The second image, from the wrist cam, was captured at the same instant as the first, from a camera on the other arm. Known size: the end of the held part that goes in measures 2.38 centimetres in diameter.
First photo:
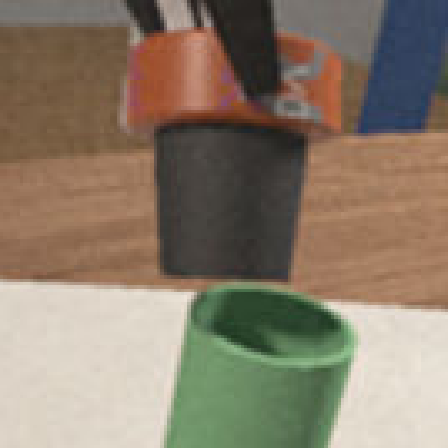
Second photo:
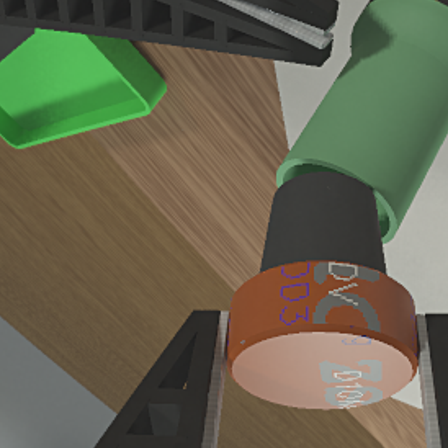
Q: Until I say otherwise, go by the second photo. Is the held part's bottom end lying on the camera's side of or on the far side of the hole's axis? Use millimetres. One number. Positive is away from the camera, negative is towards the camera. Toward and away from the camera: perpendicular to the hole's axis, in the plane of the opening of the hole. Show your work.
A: The second photo: tip at (324, 203), hole at (335, 204)
The first photo: tip at (224, 279), hole at (273, 322)
Let g be the gap along the axis, d the offset away from the second photo's camera, and s the offset to the right in the second photo
s ≈ -1.9 mm
In the second photo it looks 1.0 mm out along the axis: 0.87 g + 0.49 d = 1.0
In the first photo it looks -8.9 mm across the axis (right is positive): 1.0 d - 0.01 s = -8.9
Solving: g = 6.2 mm, d = -8.9 mm
Final answer: -8.9

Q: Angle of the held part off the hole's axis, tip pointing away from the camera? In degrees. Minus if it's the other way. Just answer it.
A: 11

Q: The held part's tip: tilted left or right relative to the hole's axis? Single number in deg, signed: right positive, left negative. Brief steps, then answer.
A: Tip at (324, 203)
30 mm back along its center line: (322, 341)
If it were straight, that would be at (251, 330)
The difference has a component of 66.7 px right
At about 5.62 px/mm, that's 66.7 / 5.62 = 11.9 mm
Its tail end leans asin(11.9 / 30) = 23° that way, so its tip points left
Final answer: -23
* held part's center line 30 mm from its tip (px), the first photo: (233, 91)
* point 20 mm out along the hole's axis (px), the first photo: (300, 206)
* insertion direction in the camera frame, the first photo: [-0.17, 0.84, 0.51]
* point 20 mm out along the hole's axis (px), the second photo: (291, 281)
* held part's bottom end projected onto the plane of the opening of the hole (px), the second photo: (338, 180)
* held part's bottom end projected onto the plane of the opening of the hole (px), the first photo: (217, 314)

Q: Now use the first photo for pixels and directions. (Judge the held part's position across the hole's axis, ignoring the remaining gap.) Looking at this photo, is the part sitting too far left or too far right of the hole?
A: It's sitting too far left.

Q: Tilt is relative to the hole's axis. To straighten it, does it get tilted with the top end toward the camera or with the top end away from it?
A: Top toward

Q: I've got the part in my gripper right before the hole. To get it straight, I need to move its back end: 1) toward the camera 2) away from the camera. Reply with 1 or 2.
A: 1
